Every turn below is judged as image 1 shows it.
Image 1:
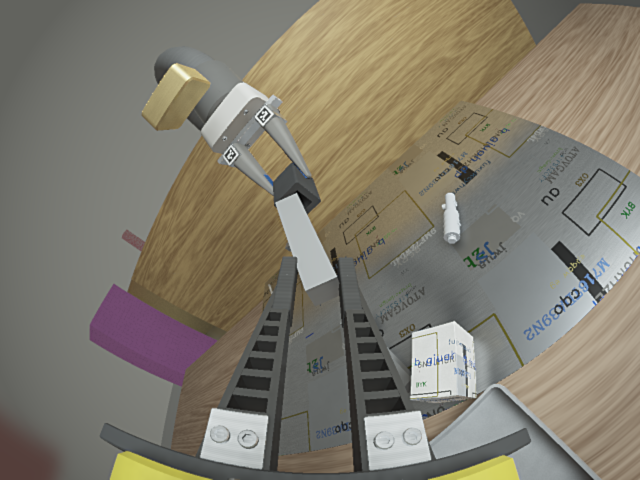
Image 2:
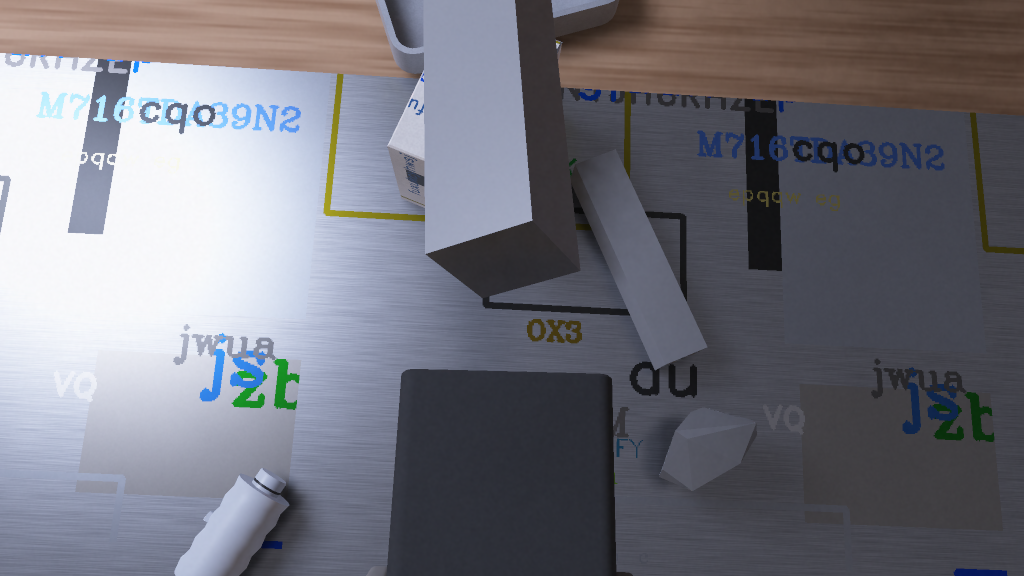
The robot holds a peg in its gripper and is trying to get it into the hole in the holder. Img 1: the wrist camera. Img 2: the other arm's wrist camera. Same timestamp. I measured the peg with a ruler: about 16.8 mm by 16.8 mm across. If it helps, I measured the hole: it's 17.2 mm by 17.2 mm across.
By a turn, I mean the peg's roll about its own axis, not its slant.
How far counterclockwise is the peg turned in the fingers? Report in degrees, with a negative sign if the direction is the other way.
18
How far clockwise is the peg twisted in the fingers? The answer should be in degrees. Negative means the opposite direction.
-18
